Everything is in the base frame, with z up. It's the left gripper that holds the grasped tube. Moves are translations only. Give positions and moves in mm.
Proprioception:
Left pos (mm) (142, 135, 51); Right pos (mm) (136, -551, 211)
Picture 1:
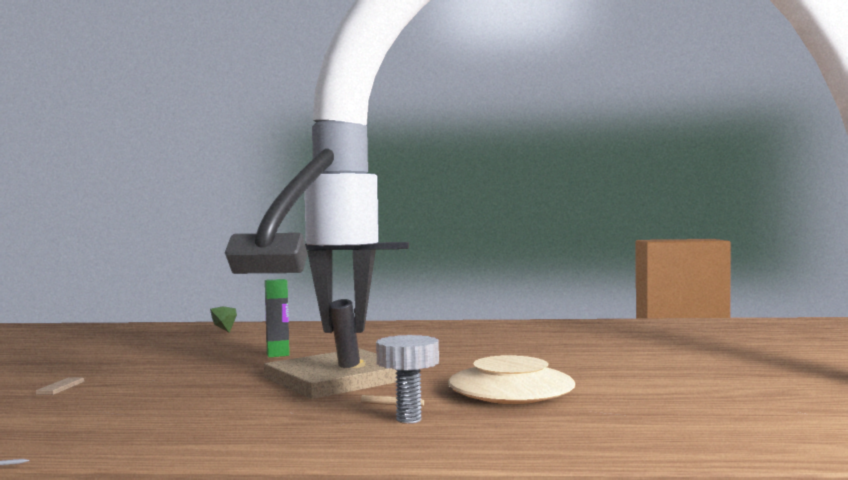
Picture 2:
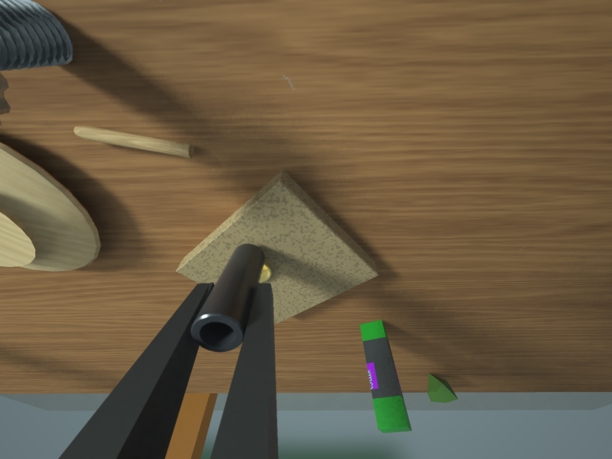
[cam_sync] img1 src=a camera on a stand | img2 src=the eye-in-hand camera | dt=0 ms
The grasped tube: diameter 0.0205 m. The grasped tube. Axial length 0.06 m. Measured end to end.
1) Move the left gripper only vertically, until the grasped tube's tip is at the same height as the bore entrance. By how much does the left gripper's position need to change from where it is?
(0, 0, -3)
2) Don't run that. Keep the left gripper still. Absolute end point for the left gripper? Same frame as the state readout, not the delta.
(142, 135, 51)
